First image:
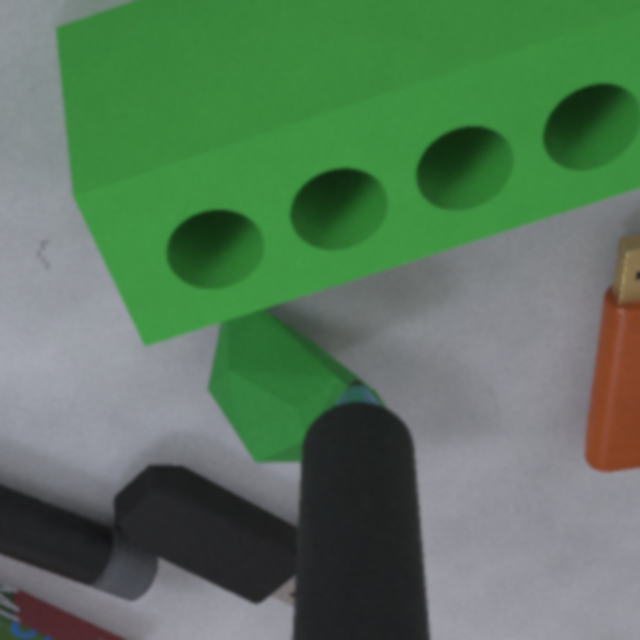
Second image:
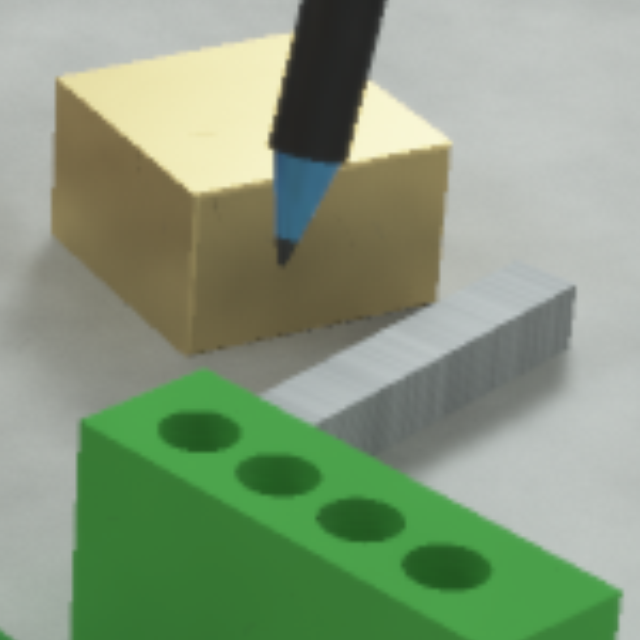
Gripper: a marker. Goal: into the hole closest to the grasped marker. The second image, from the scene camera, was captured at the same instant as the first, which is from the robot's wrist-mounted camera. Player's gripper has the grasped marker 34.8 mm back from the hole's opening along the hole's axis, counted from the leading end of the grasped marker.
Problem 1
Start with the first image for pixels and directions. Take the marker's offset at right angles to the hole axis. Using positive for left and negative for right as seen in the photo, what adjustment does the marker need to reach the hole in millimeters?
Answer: -3.8 mm
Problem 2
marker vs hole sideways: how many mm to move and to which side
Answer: 3.8 mm, right
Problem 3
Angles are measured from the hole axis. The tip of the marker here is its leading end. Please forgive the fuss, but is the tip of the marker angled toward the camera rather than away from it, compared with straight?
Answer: No
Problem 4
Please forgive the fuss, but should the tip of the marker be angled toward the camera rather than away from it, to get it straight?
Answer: Yes
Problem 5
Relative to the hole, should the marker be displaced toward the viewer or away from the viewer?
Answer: Away from the viewer
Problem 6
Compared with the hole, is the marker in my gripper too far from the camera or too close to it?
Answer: It's too close to the camera.
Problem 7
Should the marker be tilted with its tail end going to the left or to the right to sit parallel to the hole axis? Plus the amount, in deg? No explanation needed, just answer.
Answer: Right, 6 degrees
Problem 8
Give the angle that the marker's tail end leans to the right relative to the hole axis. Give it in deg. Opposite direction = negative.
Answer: -6
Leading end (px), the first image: (356, 384)
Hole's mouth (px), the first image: (339, 210)
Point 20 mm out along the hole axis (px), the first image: (366, 304)
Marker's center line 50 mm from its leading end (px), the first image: (360, 619)
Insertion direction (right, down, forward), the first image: [-0.16, -0.72, 0.67]
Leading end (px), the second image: (281, 265)
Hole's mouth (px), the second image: (278, 474)
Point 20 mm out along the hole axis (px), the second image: (286, 362)
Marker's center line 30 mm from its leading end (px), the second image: (326, 72)
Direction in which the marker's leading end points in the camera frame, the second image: [-0.19, 0.95, 0.25]
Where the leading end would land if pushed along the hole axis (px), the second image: (267, 462)
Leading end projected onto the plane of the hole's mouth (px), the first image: (309, 211)
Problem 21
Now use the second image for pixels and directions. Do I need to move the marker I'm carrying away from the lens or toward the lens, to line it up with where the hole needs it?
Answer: I need to move it toward the lens.
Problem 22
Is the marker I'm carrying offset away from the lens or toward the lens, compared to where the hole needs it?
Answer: It's offset away from the lens.
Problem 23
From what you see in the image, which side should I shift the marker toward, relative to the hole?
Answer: The right
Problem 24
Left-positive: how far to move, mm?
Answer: -1.9 mm
